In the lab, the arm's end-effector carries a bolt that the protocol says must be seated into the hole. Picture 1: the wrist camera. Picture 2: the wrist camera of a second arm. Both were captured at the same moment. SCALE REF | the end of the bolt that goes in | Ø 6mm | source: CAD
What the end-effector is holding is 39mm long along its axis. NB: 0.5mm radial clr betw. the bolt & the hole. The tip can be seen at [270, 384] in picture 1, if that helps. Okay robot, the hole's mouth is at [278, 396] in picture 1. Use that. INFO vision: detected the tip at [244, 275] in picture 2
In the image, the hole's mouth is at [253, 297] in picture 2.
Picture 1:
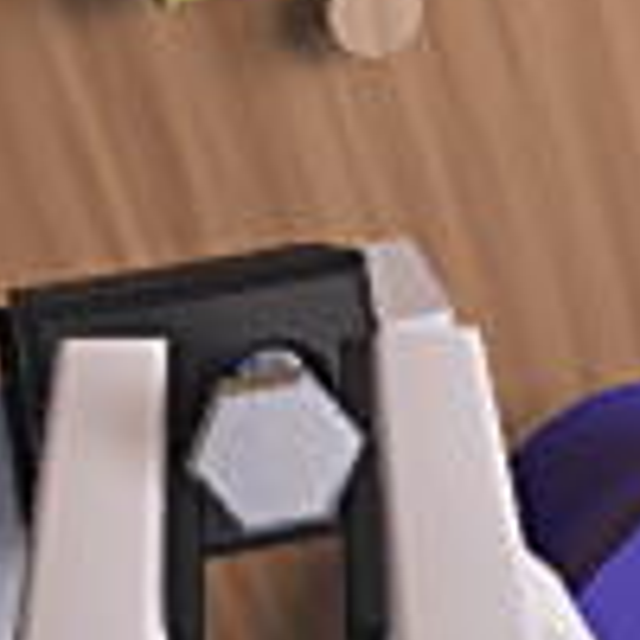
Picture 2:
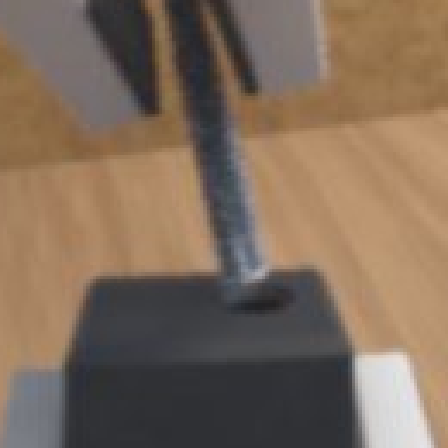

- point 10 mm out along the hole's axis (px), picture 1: [303, 411]
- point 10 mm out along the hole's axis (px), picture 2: [251, 214]
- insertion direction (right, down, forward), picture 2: [0.05, 0.99, 0.13]
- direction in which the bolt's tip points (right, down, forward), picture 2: [0.22, 0.97, 0.10]
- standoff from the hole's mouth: 0.22 cm
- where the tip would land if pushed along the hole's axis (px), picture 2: [245, 293]
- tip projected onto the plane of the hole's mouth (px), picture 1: [265, 381]
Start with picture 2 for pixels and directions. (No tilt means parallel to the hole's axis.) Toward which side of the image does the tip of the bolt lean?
Right
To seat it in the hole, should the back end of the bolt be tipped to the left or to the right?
right
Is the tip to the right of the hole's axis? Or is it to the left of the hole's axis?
left
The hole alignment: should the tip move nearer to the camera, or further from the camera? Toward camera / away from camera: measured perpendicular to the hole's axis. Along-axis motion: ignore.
nearer
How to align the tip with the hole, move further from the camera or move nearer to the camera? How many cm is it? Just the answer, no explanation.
0.15 cm nearer
